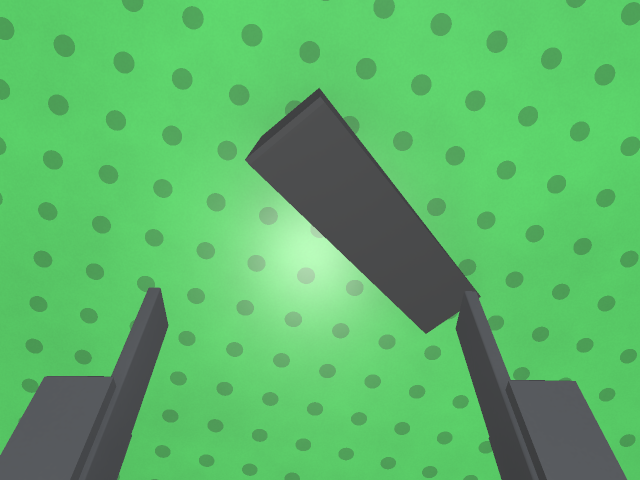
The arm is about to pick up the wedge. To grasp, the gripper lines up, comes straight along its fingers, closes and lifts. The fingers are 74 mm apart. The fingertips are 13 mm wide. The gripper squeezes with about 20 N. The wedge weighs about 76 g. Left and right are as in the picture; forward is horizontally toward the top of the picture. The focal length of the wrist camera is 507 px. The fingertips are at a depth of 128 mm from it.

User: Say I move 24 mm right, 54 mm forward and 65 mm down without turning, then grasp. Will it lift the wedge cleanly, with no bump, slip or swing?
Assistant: No.
